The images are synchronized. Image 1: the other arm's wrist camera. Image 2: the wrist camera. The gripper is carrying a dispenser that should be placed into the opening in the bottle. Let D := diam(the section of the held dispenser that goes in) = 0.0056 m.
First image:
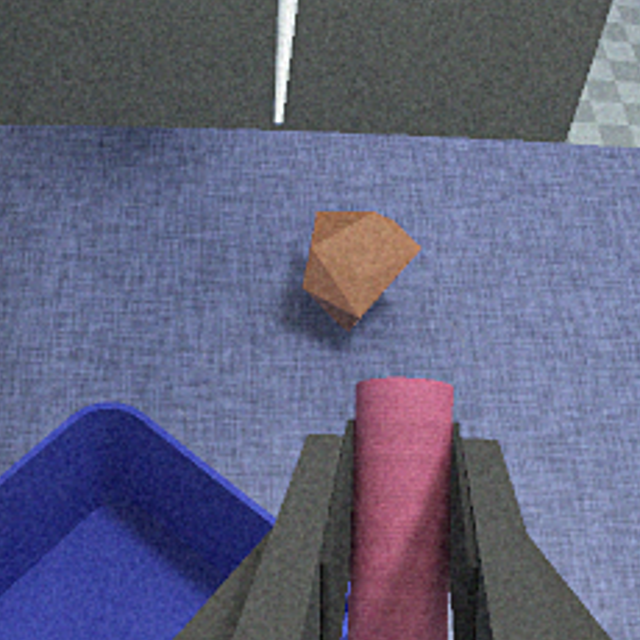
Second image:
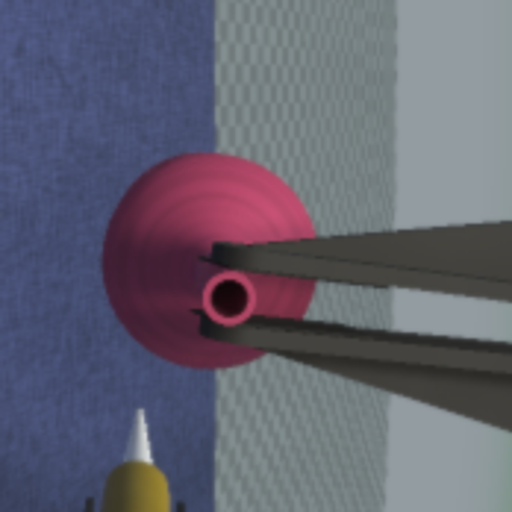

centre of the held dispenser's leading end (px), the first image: [278, 123]
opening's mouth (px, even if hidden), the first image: [404, 386]
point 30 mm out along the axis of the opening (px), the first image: [411, 146]
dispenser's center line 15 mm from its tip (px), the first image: [285, 28]
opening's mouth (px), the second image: [229, 298]
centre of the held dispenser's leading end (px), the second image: [139, 411]
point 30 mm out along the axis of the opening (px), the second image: [239, 317]
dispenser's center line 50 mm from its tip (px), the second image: [136, 484]
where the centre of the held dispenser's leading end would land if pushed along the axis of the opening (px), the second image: [141, 372]
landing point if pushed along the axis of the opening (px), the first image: [260, 404]
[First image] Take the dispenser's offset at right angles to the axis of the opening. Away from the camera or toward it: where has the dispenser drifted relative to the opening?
Away from it
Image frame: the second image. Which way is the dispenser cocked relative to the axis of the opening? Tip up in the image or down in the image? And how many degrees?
0°
